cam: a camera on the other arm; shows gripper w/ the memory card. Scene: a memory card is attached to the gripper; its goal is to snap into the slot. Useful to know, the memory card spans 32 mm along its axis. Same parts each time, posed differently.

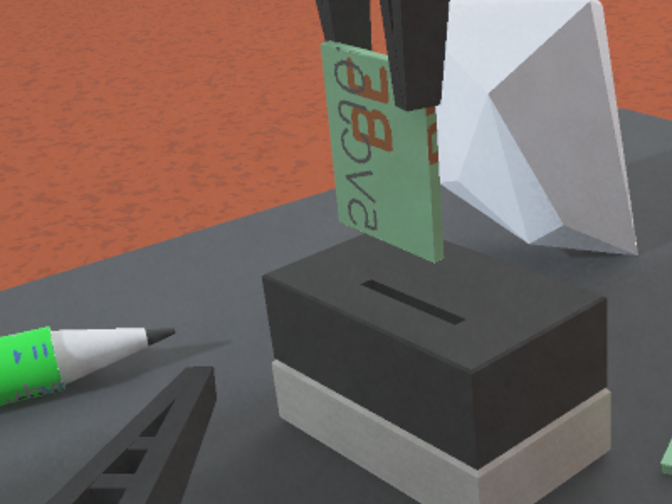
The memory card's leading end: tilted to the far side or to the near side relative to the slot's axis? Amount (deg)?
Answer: Far side, 3°
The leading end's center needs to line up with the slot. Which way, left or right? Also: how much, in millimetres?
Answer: Right, 3 mm
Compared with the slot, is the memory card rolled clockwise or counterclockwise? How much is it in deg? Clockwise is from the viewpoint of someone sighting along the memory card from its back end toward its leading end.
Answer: Counterclockwise, 1°
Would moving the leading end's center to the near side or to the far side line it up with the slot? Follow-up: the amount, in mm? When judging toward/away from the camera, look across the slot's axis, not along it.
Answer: Near side, 1 mm
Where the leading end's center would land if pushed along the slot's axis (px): [395, 300]

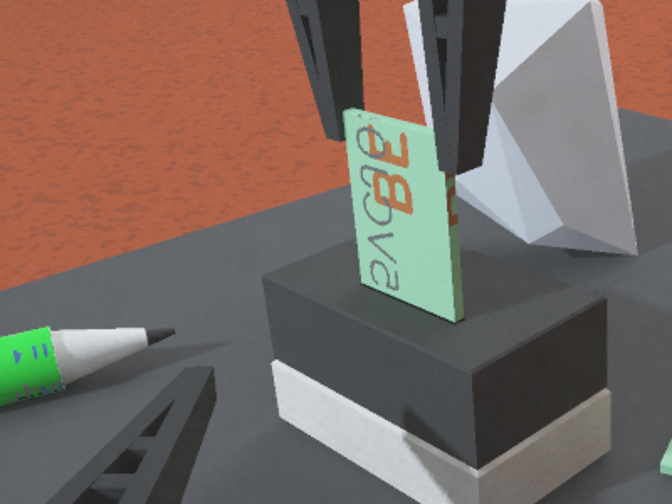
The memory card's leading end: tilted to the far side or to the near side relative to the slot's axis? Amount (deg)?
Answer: 0°
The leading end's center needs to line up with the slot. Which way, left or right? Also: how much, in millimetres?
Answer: 0 mm
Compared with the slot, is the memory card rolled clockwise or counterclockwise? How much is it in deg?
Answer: 0°
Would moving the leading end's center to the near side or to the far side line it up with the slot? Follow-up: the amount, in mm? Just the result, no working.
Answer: 0 mm
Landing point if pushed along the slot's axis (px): [410, 301]

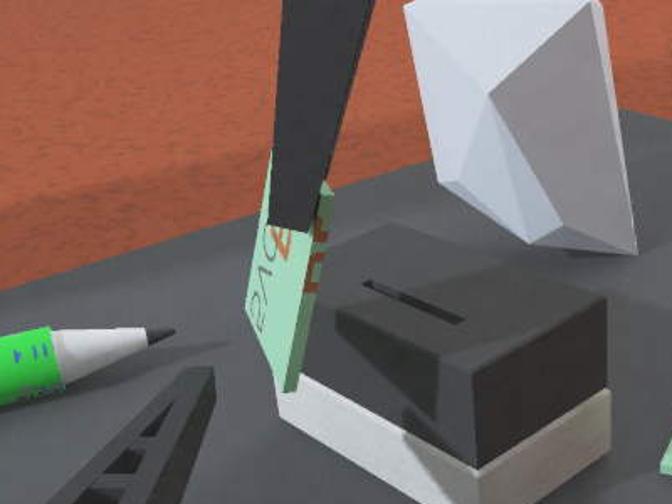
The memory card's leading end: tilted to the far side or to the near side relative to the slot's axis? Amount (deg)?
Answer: Far side, 4°
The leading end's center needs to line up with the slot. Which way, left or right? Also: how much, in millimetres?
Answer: Right, 24 mm
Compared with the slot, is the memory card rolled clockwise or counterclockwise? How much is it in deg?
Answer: Clockwise, 21°
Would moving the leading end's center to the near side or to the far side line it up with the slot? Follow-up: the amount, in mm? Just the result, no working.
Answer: Far side, 16 mm
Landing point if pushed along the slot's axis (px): [271, 363]

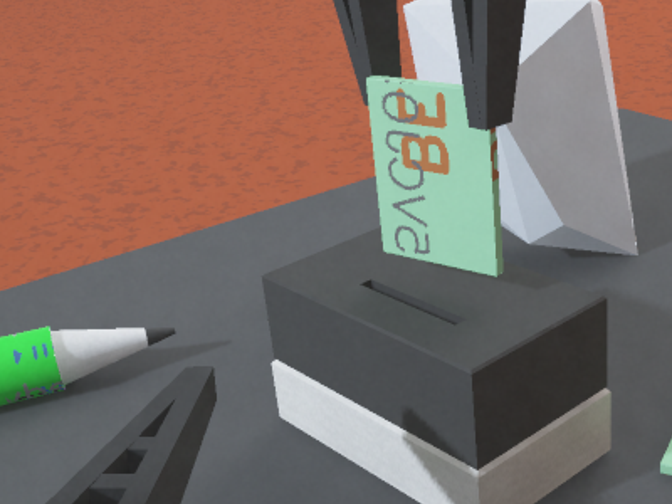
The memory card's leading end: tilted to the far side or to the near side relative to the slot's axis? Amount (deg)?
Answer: 0°
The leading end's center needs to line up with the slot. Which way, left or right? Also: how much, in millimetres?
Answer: Left, 6 mm
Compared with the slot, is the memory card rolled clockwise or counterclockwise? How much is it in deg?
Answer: Counterclockwise, 12°
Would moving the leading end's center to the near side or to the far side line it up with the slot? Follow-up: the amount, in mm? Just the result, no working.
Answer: Near side, 5 mm
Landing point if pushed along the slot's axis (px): [443, 286]

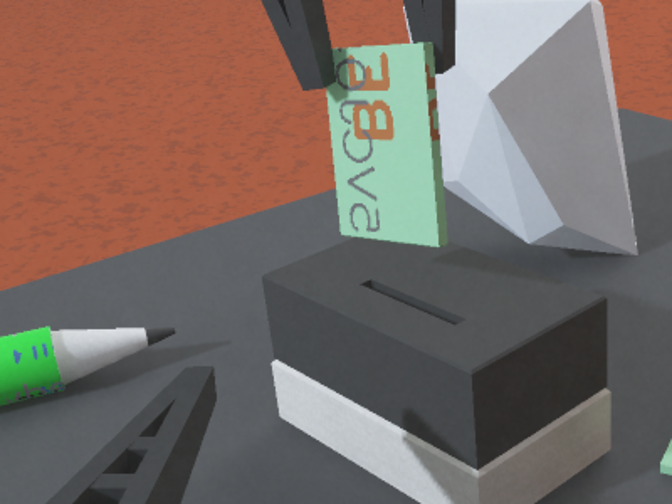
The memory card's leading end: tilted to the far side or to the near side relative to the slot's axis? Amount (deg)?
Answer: Near side, 12°
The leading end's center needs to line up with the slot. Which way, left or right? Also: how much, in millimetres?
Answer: Right, 2 mm
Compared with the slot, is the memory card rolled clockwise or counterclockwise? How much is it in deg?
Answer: Counterclockwise, 3°
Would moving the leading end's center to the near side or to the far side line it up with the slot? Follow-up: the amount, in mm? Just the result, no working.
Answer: Near side, 1 mm
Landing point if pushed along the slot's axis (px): [398, 300]

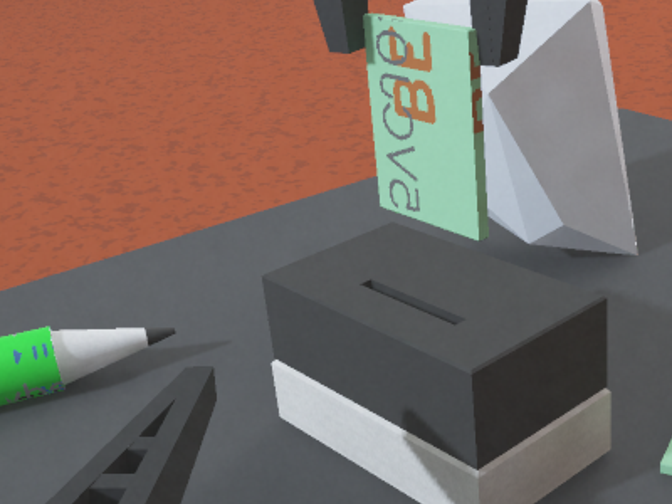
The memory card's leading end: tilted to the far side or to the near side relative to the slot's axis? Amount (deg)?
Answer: Near side, 1°
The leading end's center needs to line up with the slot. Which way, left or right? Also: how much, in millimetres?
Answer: Left, 5 mm
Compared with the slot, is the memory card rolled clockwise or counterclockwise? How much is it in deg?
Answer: Clockwise, 2°
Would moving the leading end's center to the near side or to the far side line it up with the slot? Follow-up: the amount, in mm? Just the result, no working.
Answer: Far side, 5 mm
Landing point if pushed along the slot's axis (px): [439, 313]

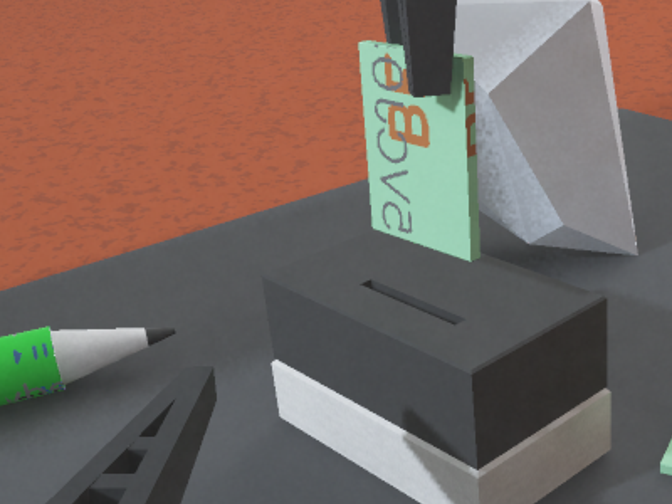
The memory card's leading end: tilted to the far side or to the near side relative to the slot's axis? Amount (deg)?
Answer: Near side, 3°
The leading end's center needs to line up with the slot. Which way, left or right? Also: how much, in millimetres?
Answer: Left, 3 mm
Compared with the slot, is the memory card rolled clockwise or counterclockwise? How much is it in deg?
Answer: 0°
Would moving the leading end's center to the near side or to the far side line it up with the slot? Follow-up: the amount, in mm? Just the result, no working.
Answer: Far side, 3 mm
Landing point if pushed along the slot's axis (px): [429, 306]
